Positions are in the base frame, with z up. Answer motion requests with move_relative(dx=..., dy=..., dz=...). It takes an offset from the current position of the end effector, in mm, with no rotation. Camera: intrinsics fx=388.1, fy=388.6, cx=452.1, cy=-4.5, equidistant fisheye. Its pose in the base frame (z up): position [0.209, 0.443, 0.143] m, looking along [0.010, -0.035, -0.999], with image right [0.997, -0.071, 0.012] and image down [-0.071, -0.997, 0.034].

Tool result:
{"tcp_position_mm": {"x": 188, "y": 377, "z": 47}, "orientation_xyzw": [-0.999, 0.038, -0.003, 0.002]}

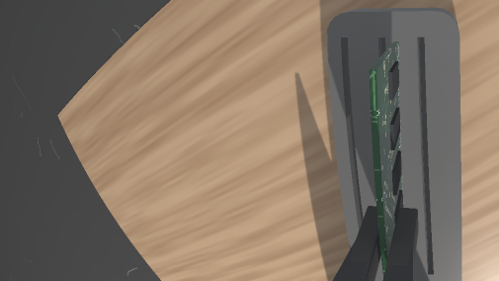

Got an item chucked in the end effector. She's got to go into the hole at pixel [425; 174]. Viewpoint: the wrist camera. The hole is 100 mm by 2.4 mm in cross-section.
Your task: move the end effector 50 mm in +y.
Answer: move_relative(dx=0, dy=50, dz=0)

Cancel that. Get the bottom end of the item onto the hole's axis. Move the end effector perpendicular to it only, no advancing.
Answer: move_relative(dx=8, dy=-1, dz=0)
